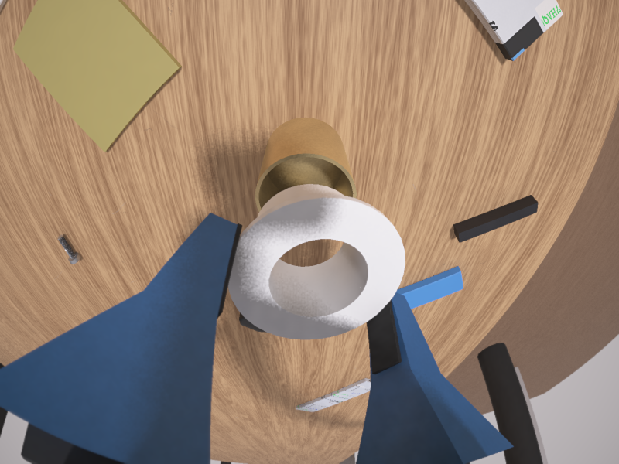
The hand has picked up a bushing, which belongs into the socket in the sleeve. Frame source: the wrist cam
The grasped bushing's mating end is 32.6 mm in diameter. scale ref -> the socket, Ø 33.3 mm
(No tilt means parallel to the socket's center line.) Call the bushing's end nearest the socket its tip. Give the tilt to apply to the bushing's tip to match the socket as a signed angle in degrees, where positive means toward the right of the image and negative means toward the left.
+7°
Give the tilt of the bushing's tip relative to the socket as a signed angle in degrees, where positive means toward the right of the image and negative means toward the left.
-7°
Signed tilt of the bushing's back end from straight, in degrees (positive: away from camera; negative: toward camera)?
-10°
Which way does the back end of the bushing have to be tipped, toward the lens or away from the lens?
Away from the lens
